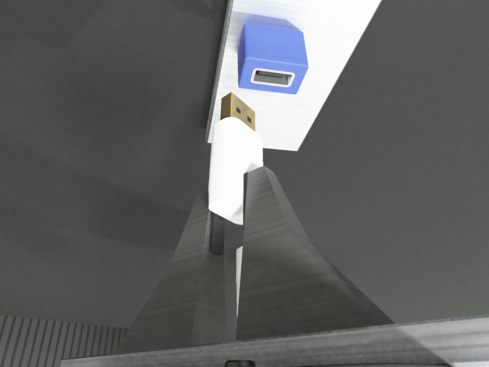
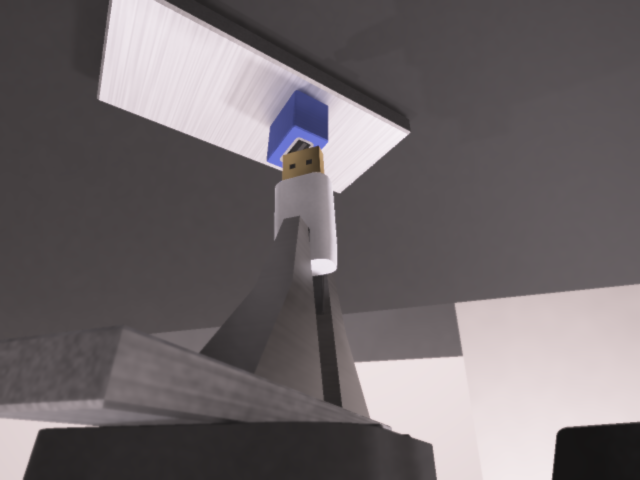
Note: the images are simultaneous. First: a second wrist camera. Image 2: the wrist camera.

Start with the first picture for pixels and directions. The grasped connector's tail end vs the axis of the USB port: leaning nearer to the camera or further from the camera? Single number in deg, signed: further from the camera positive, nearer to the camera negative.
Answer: -2.9
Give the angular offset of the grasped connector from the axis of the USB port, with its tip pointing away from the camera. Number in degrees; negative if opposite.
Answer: +2.9
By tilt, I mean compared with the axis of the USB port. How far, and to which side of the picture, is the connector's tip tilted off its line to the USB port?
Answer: 1.9° to the right
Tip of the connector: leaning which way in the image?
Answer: Right
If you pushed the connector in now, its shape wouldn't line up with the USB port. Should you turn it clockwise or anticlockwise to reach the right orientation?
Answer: Turn it anticlockwise.
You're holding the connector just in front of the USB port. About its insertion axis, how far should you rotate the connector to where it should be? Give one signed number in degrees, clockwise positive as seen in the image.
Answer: -39.1°
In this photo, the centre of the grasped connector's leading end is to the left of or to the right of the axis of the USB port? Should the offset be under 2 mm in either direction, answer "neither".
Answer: Left
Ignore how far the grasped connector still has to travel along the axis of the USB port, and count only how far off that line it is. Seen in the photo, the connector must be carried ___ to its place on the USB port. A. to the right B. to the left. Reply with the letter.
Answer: A
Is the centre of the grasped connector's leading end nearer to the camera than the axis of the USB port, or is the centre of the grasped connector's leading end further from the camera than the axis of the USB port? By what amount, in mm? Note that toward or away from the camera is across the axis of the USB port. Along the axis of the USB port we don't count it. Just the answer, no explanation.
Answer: 0.3 mm further
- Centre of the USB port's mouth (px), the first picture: [272, 77]
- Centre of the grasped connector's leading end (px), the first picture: [238, 105]
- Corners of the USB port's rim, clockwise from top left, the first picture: [256, 70], [292, 74], [288, 85], [253, 80]
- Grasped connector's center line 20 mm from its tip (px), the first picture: [237, 154]
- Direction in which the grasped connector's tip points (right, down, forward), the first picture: [0.01, -0.85, 0.53]
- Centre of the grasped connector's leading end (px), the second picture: [302, 154]
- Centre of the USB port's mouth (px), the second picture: [296, 152]
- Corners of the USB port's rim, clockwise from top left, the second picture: [298, 139], [311, 144], [293, 164], [281, 159]
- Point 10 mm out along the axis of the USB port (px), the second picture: [294, 175]
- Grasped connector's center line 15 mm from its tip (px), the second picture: [303, 193]
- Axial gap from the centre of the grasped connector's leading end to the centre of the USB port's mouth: 10.7 mm
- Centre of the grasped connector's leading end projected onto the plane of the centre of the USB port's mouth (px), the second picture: [304, 128]
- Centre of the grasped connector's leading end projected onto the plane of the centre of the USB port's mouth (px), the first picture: [238, 80]
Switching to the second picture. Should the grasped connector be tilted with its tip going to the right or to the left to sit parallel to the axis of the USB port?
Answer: Right
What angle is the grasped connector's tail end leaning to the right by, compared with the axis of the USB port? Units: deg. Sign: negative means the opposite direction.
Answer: +3.2
